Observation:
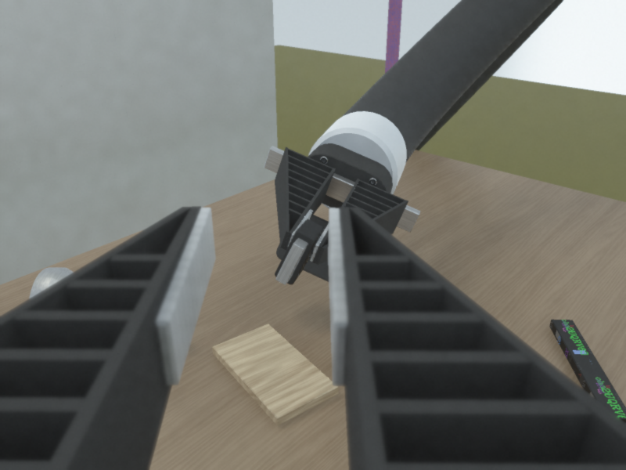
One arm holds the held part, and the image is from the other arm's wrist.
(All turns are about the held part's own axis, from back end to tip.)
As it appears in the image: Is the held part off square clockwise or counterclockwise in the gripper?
clockwise
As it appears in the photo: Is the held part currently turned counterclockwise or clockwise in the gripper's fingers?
clockwise
